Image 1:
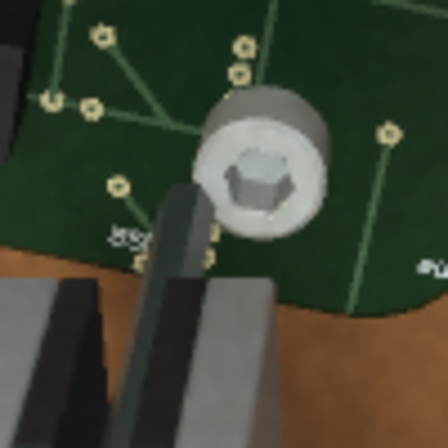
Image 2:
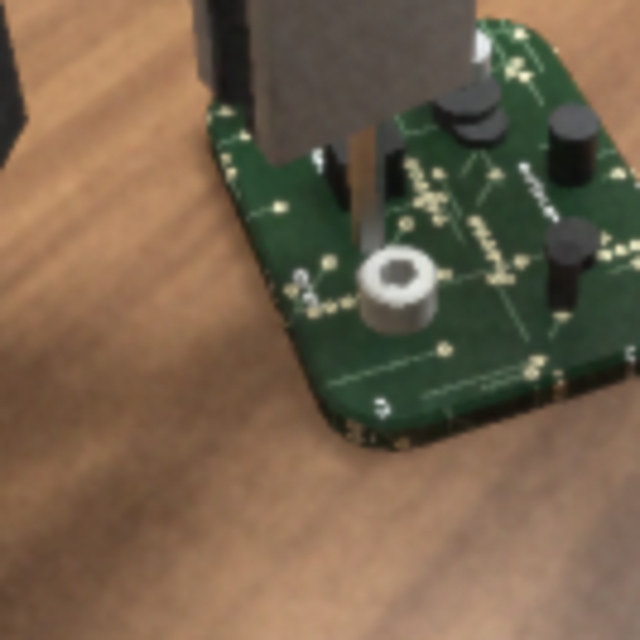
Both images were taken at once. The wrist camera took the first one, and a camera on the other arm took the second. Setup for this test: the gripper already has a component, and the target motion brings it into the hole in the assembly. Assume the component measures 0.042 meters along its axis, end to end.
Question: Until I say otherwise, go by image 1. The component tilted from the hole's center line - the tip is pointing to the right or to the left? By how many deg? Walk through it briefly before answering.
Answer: Tip at x=188, y=205
10 mm back along its center line: x=168, y=292
If it were straight, that would be at x=168, y=292
The difference has a component of 0.0 px to the right
At about 20.26 px/mm, that's 0.0 / 20.26 = 0.0 mm
Its rear end leans asin(0.0 / 10) = 0° that way
Answer: 0°
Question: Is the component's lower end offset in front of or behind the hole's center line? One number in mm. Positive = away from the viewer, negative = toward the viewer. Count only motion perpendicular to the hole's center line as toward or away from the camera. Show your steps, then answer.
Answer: Image 1: tip at x=188, y=205, hole at x=259, y=182
Image 2: tip at x=368, y=242, hole at x=397, y=272
Let g be the gap along the axis, d the offset away from image 1's camera, and s the offset to the right in image 1
s ≈ -3.4 mm
In image 1 it looks 1.9 mm out along the axis: 0.43 g + 0.9 d + 0.02 s = 1.9
In image 2 it looks 2.7 mm out along the axis: 0.67 g - 0.25 d - 0.7 s = 2.7
Solving: g = 1.1 mm, d = 1.7 mm
Answer: 1.7
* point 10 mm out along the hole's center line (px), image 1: x=243, y=268
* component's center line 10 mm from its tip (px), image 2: x=367, y=165
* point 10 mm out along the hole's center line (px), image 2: x=397, y=195
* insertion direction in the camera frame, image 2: [-0.09, 0.75, 0.66]
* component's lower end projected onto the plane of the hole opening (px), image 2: x=368, y=251
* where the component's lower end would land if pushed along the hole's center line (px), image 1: x=190, y=196
